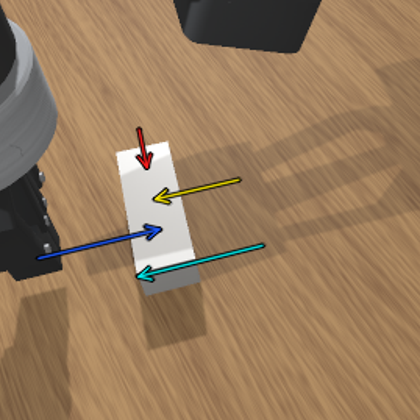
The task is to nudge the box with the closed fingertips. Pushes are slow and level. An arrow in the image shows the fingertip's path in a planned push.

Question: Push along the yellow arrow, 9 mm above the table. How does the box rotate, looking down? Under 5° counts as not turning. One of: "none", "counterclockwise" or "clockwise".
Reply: counterclockwise
